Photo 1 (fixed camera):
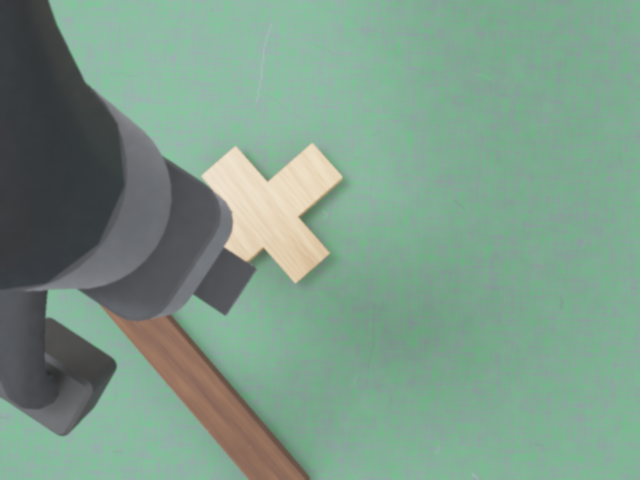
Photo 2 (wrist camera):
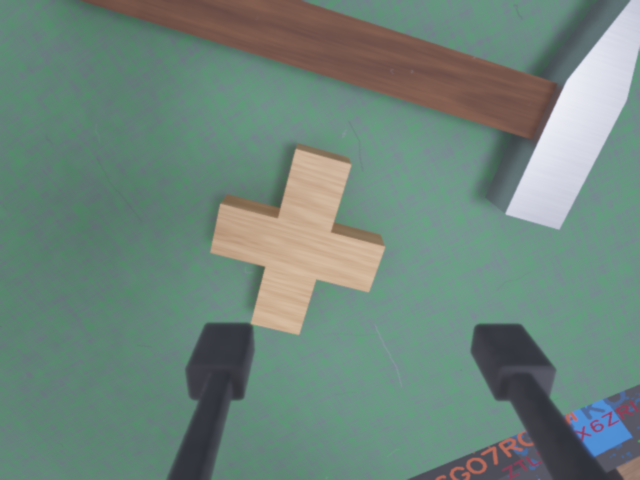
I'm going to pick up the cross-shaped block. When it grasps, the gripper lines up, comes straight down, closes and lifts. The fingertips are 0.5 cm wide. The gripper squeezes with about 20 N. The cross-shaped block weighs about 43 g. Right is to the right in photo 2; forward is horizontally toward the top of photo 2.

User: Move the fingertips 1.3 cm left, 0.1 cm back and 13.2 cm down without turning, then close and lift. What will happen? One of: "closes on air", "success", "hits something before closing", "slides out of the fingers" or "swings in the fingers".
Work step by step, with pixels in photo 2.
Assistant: Open fingertips: (264, 187) and (360, 187)
Their height above the table: 0.9 cm
Way in: clear.
The fingers overlap it by 0.8 cm from their tips.
Width at the pads: 2.8 cm
Once gripped, the pads press on it about 15° from head-on.
Weight: about 43 g
Center of mass: (298, 243), 3.1 cm horizontally from the middle of where it's gripped
The pads can hold that.
Answer: success

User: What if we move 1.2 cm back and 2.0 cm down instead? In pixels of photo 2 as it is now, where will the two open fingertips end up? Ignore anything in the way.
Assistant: (267, 332) and (442, 332)
